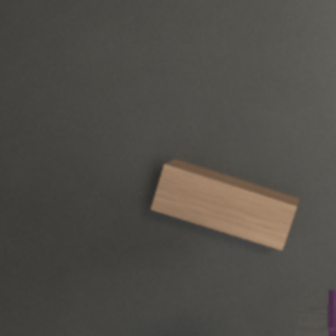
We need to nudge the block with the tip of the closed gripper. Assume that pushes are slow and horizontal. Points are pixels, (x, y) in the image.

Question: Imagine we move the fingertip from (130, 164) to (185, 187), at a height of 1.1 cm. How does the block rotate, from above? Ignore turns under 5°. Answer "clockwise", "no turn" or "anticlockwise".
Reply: no turn
